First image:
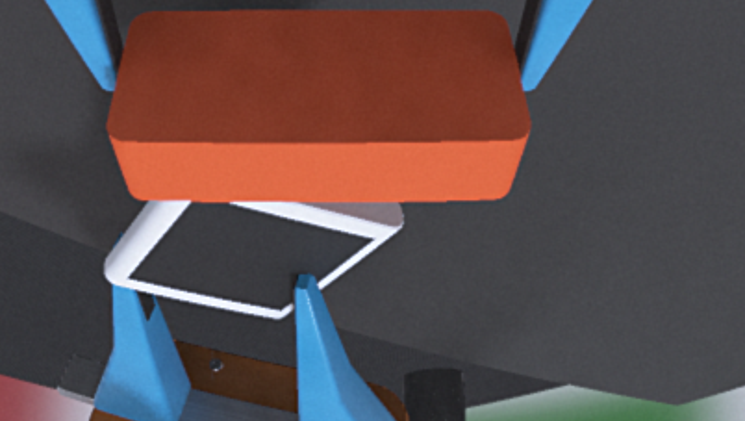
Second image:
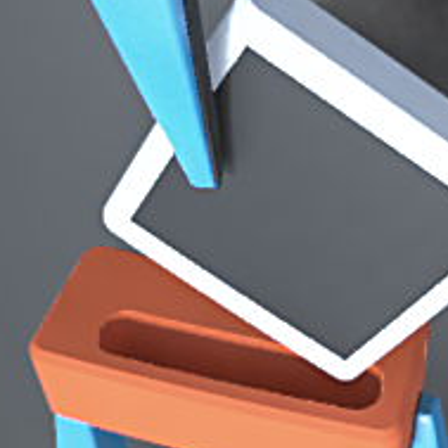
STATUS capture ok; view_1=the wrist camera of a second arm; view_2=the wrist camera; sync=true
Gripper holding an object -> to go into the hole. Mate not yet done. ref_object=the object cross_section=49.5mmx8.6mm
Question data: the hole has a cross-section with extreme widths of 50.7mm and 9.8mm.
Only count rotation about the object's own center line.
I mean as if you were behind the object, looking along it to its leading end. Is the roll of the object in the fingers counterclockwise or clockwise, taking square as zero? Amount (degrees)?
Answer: clockwise, 19°
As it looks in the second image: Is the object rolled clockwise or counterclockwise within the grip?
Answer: clockwise
